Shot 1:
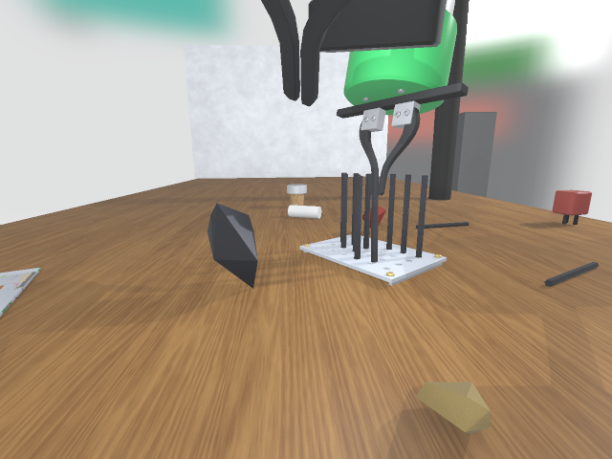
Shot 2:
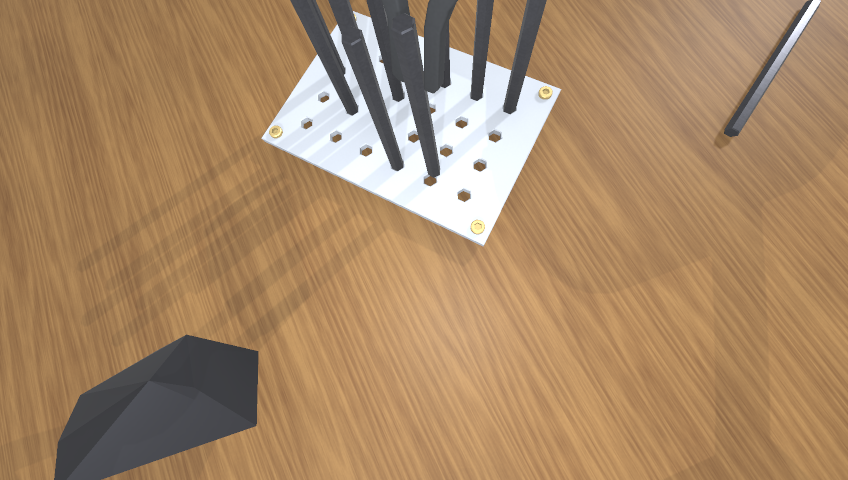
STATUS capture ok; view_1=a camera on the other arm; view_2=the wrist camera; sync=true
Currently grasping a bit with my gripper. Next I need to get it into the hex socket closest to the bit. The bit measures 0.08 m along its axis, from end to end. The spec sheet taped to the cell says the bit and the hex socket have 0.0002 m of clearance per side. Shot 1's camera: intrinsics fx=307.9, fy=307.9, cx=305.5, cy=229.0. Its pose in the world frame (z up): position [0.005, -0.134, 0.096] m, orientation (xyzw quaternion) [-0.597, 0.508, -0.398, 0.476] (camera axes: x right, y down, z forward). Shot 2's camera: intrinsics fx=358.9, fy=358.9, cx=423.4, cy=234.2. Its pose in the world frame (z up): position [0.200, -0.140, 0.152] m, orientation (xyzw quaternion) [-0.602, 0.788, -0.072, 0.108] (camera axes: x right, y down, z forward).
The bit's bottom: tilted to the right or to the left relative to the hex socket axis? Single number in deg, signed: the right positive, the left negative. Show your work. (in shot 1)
Bottom at (374, 261)
50 mm back along its center line: (374, 204)
If it were straight, that would be at (376, 204)
The difference has a component of 2.0 px to the left
At about 1.23 px/mm, that's 2.0 / 1.23 = 1.6 mm
Its top leans asin(1.6 / 50) = 2° that way, so its bottom points to the right
Answer: 2

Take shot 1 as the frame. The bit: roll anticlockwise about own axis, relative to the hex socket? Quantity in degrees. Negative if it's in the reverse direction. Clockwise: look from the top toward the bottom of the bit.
-8

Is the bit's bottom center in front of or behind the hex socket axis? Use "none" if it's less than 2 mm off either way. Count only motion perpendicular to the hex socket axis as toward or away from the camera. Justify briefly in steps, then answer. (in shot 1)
Shot 1: bottom at (374, 261), hex socket at (371, 262)
Shot 2: bottom at (434, 172), hex socket at (430, 179)
Let g be the gap along the axis, d the offset away from shot 1's camera, and s the offset to the right in shot 1
s ≈ 2.5 mm
In shot 1 it looks 1.1 mm out along the axis: 0.94 g + 0.33 d = 1.1
In shot 2 it looks 2.8 mm out along the axis: 0.39 g + 0.92 d + 0.04 s = 2.8
Solving: g = 0.2 mm, d = 2.9 mm
Answer: behind

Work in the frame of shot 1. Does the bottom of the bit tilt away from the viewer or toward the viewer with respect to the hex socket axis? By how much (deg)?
0°
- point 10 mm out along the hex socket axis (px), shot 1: (371, 251)
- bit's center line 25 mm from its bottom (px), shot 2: (428, 144)
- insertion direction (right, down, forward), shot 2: [0.08, 0.24, 0.97]
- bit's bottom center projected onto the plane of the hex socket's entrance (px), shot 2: (434, 172)
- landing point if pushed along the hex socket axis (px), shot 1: (374, 262)
